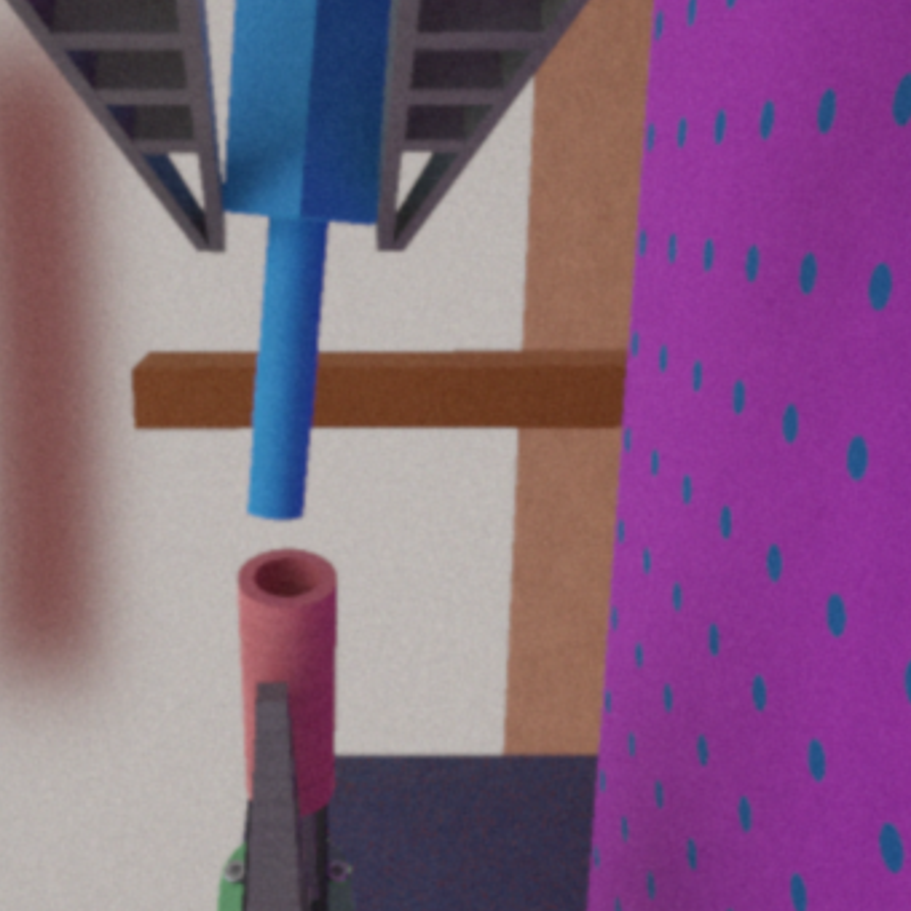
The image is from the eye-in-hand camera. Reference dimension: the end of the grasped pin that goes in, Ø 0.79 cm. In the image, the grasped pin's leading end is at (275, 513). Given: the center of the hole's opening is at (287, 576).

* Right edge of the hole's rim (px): (320, 576)
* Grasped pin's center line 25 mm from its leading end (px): (290, 328)
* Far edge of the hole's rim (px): (286, 557)
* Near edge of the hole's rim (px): (287, 597)
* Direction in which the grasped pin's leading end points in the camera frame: [-0.09, 0.96, 0.25]
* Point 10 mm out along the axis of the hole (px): (286, 515)
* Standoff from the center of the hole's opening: 7.0 mm
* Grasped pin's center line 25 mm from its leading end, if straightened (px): (271, 344)
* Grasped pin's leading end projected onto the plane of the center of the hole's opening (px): (276, 555)

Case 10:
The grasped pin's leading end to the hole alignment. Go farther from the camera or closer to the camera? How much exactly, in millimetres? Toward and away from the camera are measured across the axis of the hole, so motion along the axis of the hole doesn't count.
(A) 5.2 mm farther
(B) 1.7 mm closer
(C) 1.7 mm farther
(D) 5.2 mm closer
D

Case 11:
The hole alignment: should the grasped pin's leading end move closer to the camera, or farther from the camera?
Closer

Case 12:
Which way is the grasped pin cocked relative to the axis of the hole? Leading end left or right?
Left

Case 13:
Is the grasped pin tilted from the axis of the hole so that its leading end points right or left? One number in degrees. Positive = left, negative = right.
5

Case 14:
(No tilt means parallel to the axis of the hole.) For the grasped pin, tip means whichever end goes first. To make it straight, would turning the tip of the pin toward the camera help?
No

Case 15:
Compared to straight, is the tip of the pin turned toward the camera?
Yes
